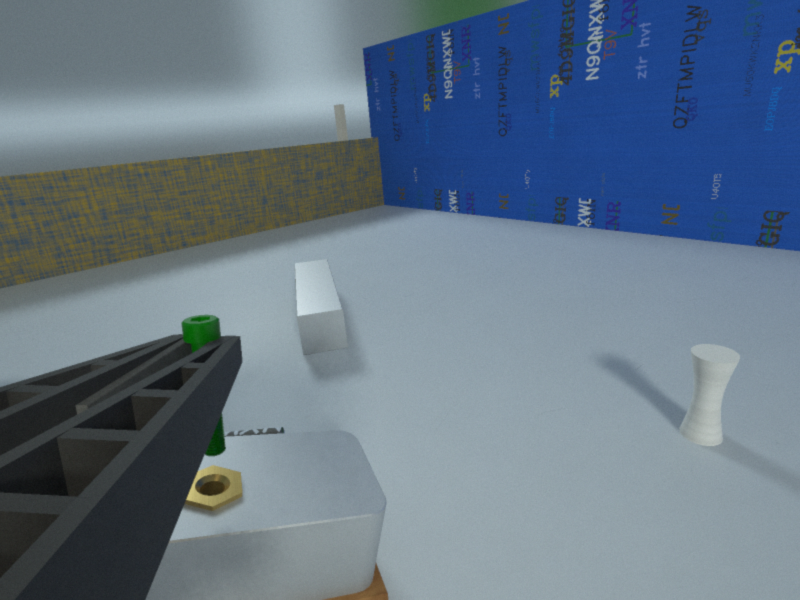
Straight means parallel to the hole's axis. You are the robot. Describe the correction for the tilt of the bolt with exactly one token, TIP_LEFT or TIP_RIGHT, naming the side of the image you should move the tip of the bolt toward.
TIP_LEFT
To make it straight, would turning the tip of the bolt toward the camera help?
No
